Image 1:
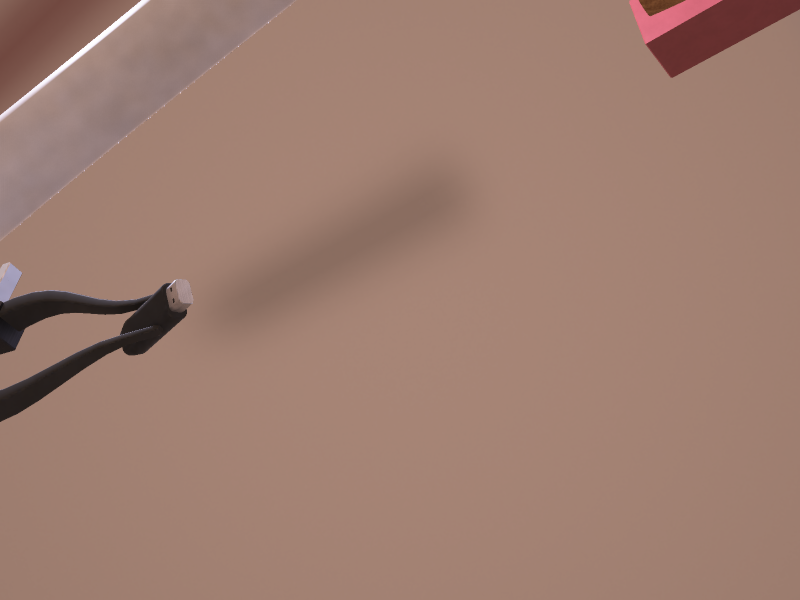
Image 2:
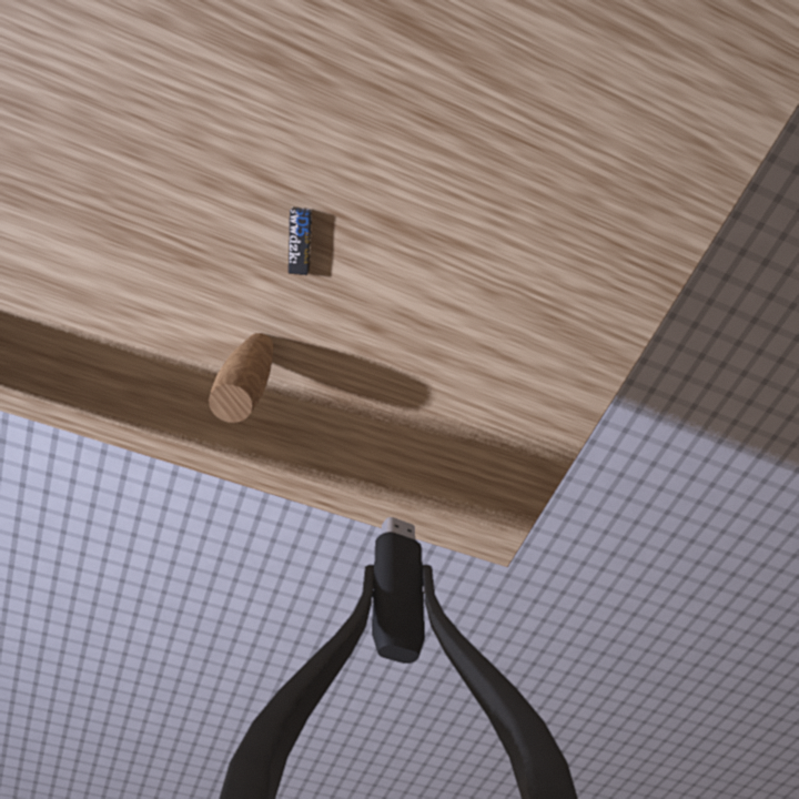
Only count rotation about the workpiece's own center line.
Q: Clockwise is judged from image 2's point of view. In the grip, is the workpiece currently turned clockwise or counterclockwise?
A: Clockwise

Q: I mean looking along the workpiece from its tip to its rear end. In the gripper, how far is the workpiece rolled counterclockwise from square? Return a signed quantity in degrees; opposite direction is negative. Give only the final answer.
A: 28

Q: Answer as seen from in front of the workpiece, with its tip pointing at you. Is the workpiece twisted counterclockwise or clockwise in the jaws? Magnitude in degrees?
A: Counterclockwise, 28°

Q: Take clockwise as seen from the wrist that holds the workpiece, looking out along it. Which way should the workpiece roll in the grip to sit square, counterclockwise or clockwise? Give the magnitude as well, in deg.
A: Counterclockwise, 28°
